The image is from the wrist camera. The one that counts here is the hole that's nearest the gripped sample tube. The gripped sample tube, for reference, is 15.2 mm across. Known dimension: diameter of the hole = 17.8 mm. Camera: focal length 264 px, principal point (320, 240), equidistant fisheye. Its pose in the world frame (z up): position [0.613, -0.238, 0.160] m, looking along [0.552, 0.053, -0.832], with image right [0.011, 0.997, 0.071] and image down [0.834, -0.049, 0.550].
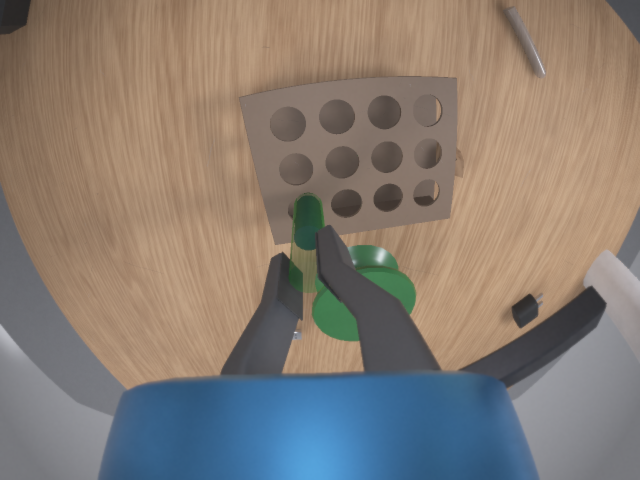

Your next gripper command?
Shift the gripped sample tube 2.6 mm left and 4.7 mm farther from the camera. Then push it straight in.
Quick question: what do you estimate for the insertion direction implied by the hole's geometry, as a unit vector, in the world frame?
[0.00, 0.00, -1.00]
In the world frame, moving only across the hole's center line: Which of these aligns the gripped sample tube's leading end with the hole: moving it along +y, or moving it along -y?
-y
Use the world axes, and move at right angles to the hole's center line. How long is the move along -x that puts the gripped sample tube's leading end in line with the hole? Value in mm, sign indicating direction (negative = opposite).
-4.8
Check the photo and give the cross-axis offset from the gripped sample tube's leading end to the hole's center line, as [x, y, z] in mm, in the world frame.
[4.8, -2.5, 0.0]
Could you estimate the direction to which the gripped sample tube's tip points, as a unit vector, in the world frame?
[-0.01, 0.02, -1.00]
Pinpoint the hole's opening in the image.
(303, 210)
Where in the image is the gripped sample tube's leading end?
(308, 204)
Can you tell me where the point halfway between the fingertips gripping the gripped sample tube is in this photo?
(308, 253)
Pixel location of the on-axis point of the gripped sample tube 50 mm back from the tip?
(309, 263)
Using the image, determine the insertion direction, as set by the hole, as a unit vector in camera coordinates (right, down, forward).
[-0.07, -0.55, 0.83]
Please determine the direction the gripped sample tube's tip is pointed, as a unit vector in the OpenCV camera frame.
[-0.05, -0.56, 0.83]
